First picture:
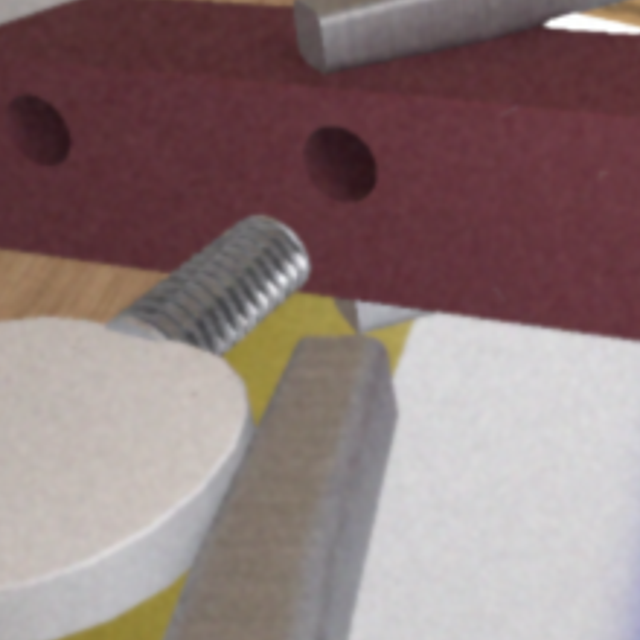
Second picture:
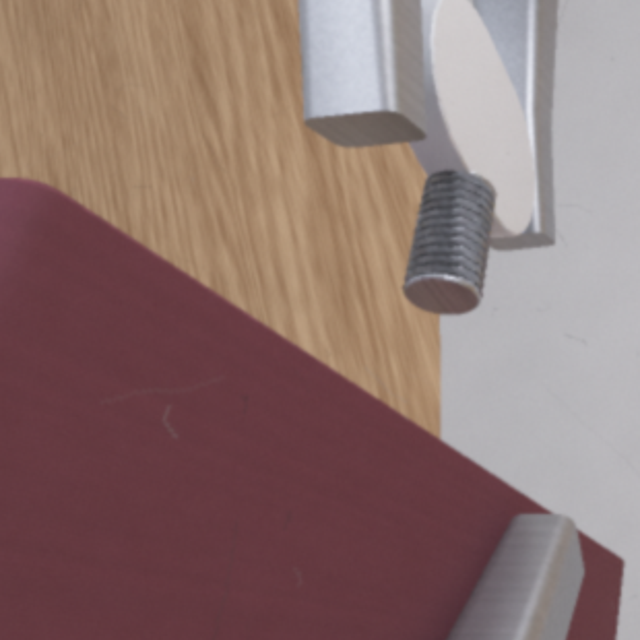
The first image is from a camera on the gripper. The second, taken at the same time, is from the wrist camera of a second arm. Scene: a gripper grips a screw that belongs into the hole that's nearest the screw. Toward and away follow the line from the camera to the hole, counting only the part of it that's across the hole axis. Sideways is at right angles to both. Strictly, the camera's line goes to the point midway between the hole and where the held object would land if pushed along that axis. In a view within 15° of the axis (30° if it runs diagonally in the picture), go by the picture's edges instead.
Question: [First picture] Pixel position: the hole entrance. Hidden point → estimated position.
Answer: [339, 164]

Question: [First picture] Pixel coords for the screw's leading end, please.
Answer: [274, 251]

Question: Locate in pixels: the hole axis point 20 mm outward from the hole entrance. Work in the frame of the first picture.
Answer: [243, 233]

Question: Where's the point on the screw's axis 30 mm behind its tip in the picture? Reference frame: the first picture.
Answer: [46, 437]

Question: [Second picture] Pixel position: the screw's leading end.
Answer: [442, 297]

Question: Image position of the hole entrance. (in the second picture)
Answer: [424, 478]

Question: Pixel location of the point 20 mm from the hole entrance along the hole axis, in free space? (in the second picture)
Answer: [455, 339]

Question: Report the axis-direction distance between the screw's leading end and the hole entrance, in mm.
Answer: 23.3 mm

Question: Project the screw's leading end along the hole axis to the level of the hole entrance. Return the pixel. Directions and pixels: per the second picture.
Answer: [402, 465]

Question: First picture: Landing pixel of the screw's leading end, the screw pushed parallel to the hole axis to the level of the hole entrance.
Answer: [383, 167]

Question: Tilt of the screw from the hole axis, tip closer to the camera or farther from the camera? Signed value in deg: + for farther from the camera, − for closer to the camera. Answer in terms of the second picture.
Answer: -7

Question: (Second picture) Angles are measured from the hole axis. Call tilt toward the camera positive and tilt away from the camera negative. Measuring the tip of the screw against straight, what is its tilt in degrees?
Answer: +7°

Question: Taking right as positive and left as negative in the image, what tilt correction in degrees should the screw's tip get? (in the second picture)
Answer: -3°

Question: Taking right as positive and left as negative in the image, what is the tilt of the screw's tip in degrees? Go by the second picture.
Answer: 3°

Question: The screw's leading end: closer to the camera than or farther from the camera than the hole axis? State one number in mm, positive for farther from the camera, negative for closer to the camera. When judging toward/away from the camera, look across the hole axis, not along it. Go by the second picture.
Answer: -5.8

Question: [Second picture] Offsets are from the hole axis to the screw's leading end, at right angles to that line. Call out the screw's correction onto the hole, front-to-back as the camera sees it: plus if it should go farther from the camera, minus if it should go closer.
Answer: +5.8 mm

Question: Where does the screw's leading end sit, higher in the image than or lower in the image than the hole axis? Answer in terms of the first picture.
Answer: lower

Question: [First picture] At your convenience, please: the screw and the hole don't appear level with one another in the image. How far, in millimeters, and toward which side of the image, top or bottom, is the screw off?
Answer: Toward the bottom, 3.6 mm

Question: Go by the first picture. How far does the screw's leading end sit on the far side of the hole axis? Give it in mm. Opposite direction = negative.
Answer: -5.3
